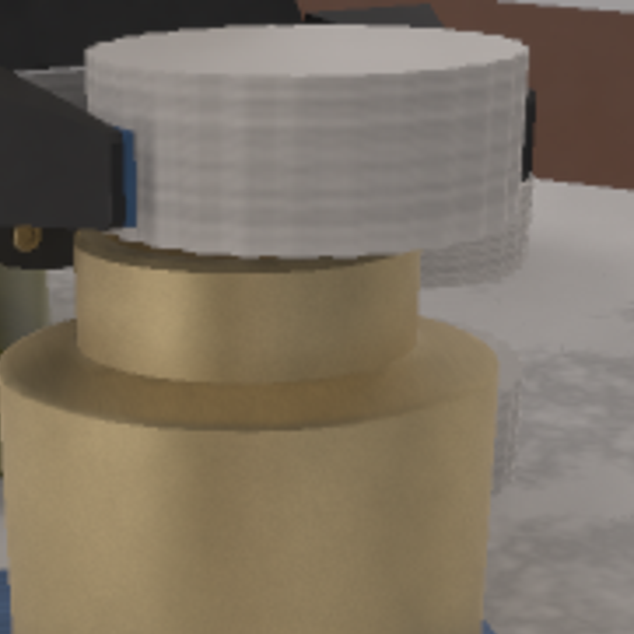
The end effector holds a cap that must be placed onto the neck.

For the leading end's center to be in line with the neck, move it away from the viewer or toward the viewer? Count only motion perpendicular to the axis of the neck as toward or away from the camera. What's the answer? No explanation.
Away

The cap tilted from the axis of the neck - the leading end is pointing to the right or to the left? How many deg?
0°

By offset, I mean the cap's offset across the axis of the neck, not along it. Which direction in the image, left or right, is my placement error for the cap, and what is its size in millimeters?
Right, 7.8 mm
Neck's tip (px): [246, 228]
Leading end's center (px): [302, 213]
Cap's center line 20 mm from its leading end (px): [305, 54]

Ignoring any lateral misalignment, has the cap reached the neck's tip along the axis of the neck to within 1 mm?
No
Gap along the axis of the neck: 5.1 mm
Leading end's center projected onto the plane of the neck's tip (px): [302, 251]
